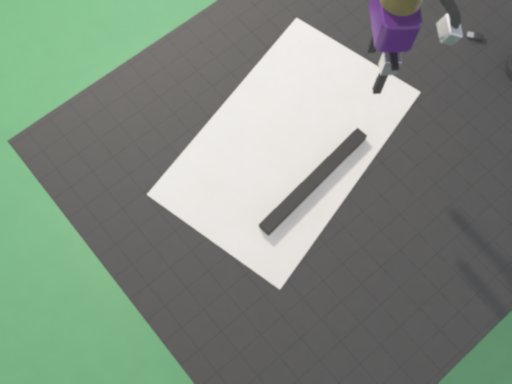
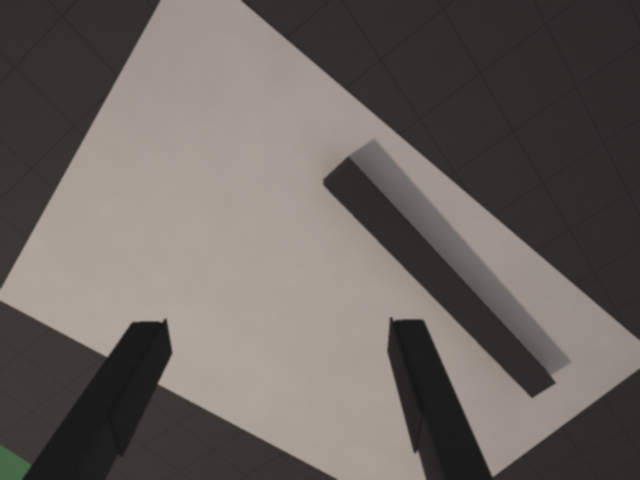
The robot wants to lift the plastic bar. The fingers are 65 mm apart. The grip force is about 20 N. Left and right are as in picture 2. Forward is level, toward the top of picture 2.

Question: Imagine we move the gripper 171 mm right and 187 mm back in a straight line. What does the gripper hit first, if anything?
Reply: Nothing
